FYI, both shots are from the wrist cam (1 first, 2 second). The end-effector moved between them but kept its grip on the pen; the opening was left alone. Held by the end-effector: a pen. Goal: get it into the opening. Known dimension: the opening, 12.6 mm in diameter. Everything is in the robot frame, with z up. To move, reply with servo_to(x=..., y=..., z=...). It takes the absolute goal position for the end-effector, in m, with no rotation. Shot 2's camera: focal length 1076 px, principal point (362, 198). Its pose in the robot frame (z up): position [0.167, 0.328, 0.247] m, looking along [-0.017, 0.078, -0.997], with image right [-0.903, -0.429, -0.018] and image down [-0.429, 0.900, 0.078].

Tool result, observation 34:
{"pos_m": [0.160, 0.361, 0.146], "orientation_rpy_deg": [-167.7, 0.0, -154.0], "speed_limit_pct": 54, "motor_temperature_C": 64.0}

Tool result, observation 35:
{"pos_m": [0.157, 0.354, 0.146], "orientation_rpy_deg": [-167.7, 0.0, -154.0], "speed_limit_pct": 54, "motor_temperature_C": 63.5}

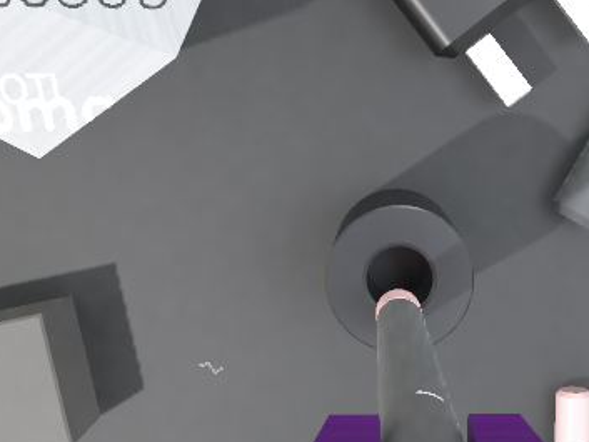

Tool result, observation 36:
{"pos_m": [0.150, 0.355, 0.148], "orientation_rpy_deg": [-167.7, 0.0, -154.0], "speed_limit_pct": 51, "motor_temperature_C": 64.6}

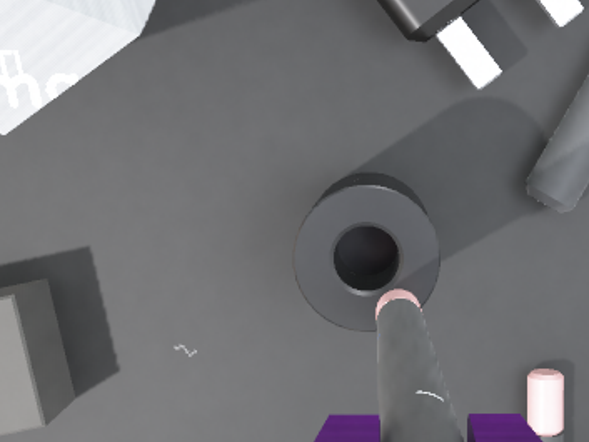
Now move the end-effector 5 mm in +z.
servo_to(x=0.150, y=0.355, z=0.153)

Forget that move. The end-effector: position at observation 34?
[0.160, 0.361, 0.146]
